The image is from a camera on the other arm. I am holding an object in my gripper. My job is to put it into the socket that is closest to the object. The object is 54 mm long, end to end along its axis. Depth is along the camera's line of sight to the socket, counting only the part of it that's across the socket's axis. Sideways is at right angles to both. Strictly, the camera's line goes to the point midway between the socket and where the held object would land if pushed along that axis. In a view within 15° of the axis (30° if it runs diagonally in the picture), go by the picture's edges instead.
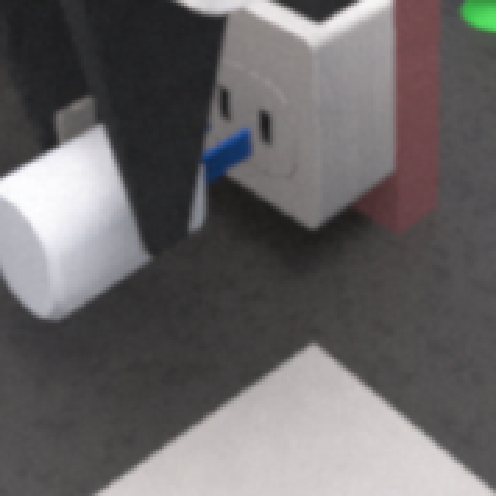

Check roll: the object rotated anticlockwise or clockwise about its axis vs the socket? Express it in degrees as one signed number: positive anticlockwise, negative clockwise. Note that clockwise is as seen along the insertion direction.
0
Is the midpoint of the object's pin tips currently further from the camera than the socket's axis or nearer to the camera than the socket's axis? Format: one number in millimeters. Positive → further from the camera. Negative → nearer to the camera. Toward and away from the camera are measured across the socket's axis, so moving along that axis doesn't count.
-0.2
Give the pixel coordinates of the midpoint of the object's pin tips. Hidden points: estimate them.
(229, 127)
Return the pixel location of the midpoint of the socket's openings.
(244, 115)
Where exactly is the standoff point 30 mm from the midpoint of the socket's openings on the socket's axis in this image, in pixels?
(137, 180)
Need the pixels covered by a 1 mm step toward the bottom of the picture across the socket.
4.8
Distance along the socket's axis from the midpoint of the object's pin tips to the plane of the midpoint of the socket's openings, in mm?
5.1 mm
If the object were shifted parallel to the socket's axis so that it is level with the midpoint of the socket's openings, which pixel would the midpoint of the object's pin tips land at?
(246, 117)
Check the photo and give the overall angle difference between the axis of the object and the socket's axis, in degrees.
0 degrees
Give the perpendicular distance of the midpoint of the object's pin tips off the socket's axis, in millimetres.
0.6 mm
